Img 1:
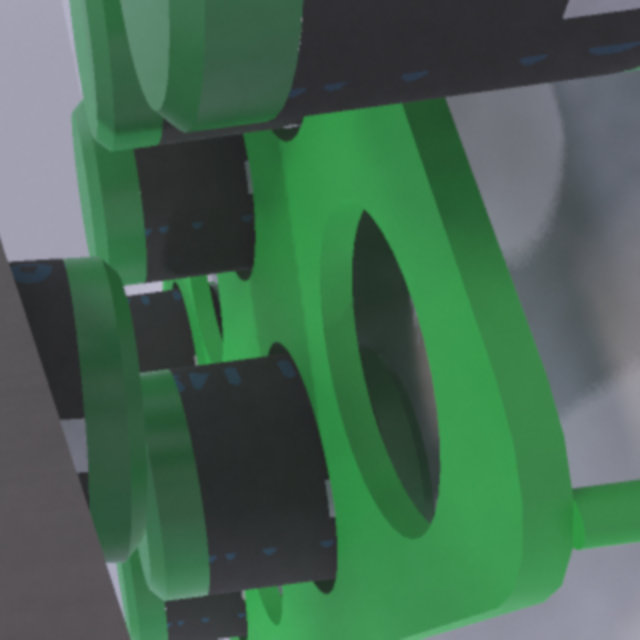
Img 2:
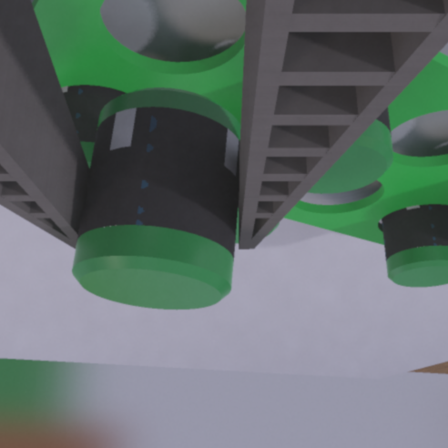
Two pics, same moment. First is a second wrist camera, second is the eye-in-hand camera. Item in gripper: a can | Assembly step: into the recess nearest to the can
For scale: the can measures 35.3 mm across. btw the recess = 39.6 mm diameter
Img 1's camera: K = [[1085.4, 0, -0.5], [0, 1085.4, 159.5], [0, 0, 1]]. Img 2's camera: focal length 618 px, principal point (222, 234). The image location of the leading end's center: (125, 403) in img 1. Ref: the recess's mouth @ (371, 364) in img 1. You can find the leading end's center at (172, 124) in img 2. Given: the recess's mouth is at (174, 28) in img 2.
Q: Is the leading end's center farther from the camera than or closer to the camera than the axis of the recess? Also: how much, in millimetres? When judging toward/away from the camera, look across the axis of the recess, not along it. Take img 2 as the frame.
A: 0.5 mm closer
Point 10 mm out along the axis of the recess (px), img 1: (287, 376)
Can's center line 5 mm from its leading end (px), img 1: (83, 406)
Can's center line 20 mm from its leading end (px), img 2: (163, 198)
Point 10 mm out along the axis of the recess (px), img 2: (173, 60)
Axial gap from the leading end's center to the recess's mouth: 29.6 mm
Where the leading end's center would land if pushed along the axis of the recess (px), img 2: (175, 27)
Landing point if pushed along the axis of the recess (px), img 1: (372, 370)
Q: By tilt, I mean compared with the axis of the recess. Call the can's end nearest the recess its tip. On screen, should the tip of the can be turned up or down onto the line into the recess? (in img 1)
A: up
